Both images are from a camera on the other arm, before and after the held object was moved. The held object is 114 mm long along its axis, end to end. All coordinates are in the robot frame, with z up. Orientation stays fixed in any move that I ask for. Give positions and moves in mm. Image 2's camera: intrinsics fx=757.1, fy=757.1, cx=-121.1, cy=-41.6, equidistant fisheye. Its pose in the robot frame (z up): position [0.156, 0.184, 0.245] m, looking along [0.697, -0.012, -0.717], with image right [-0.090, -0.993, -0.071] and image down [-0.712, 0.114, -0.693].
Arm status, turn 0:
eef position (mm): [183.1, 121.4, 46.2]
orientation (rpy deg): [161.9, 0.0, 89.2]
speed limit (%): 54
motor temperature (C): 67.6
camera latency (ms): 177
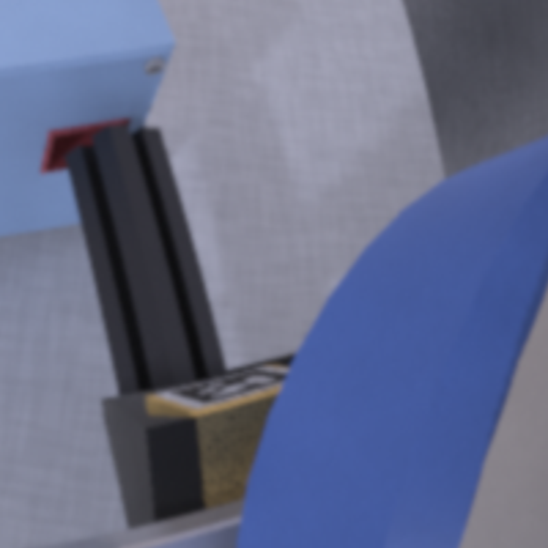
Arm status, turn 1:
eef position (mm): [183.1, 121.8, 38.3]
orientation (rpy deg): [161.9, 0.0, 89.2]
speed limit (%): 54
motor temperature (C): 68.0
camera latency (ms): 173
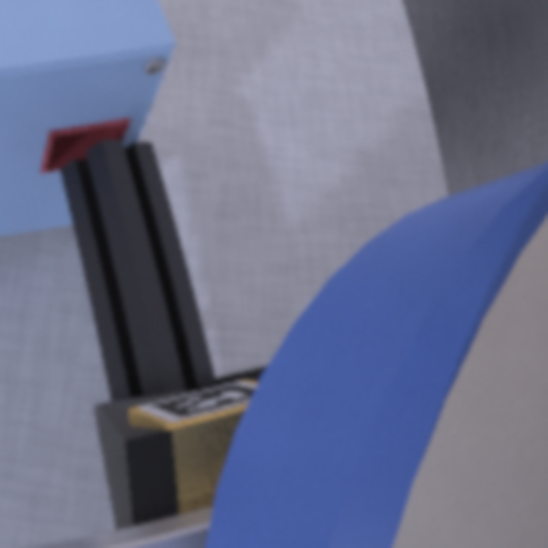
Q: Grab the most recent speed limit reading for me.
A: 54%
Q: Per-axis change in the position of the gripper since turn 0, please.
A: [0.0, 0.4, -7.9]
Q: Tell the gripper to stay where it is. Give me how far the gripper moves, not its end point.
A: [0.0, 0.0, 0.0]
